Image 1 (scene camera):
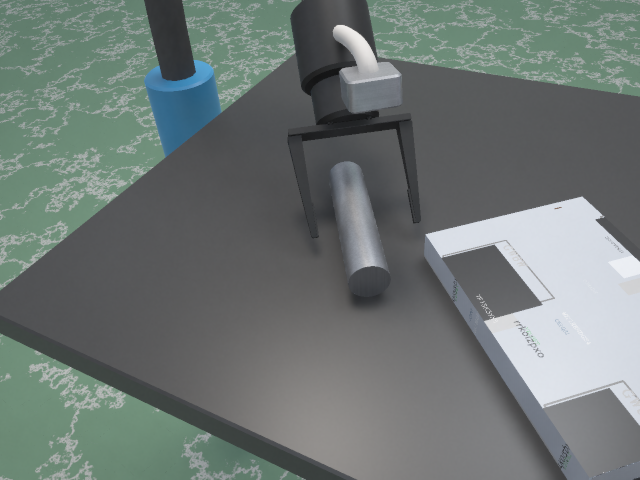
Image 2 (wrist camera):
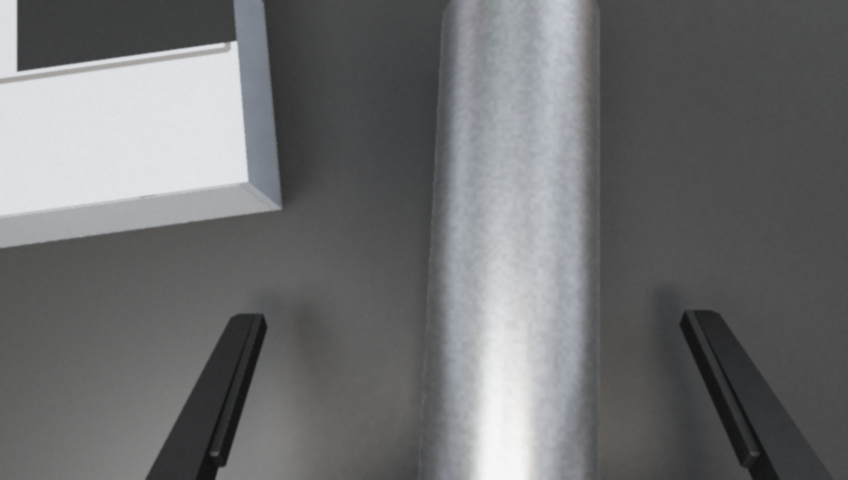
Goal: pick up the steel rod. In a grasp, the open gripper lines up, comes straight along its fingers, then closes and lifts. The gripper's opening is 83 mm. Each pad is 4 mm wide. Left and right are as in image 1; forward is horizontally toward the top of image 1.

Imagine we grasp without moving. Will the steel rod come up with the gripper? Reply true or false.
true
